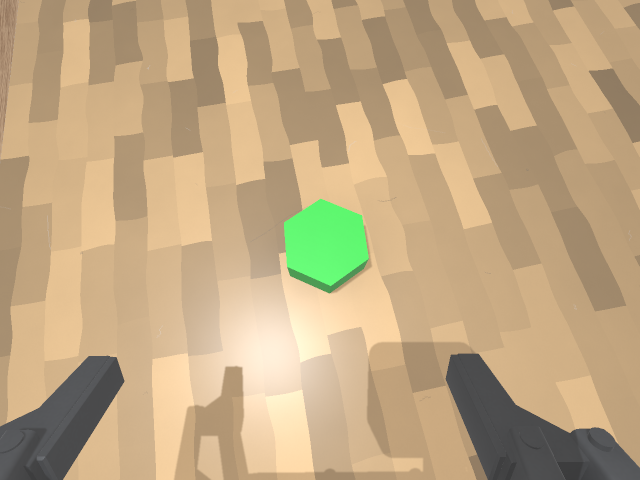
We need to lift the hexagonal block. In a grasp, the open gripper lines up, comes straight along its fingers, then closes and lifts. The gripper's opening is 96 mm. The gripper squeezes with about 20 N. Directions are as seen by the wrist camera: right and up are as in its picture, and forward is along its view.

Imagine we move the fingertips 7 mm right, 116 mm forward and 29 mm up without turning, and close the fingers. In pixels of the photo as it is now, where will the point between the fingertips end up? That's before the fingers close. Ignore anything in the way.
[314, 252]

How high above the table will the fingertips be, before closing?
14 mm

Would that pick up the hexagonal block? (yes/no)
yes

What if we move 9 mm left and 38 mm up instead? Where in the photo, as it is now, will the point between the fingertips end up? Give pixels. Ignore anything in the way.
[254, 240]

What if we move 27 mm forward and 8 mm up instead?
[292, 319]

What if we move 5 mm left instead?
[266, 367]
